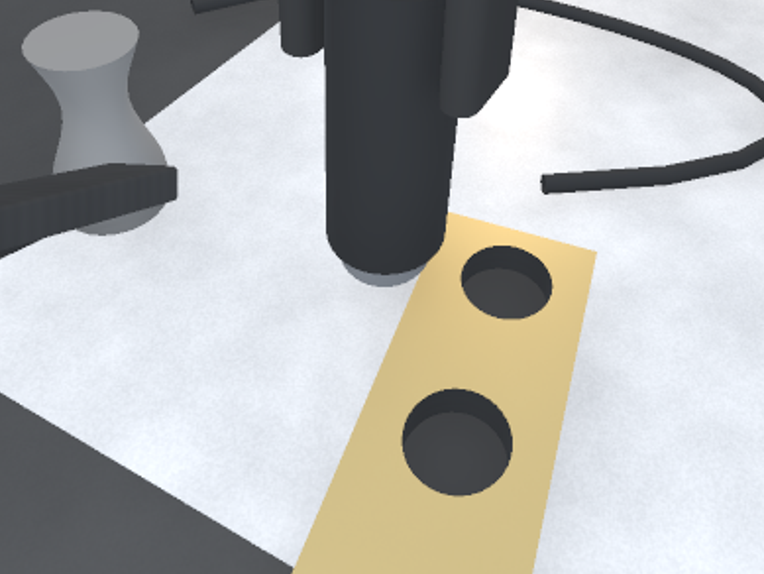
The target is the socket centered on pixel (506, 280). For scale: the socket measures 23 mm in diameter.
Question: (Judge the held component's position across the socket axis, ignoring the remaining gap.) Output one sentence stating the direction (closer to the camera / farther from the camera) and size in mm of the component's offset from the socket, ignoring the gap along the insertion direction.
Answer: The component is 3.5 mm farther from the camera.
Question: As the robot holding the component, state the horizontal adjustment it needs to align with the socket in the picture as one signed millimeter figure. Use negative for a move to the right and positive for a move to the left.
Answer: -31.0 mm
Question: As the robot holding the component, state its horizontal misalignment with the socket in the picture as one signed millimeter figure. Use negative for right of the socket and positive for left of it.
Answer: +31.0 mm
